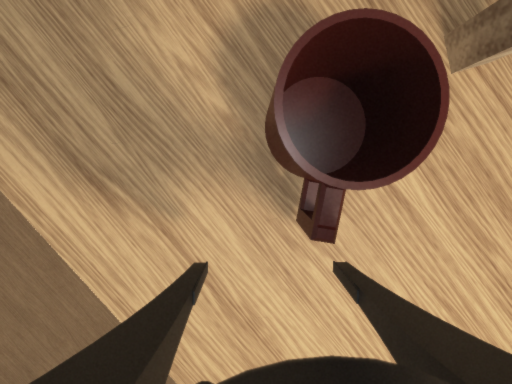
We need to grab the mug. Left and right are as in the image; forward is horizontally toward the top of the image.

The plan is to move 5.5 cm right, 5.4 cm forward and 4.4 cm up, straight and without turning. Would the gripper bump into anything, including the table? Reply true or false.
false

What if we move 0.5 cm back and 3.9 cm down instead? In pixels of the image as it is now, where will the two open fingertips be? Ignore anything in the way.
(217, 252) and (315, 251)

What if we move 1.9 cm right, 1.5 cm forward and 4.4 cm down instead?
(245, 221) and (341, 221)

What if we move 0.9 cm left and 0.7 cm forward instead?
(191, 254) and (316, 254)

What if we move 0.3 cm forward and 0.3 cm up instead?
(207, 262) and (334, 262)

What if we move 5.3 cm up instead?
(182, 327) and (378, 325)

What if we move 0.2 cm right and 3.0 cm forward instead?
(210, 211) and (337, 211)
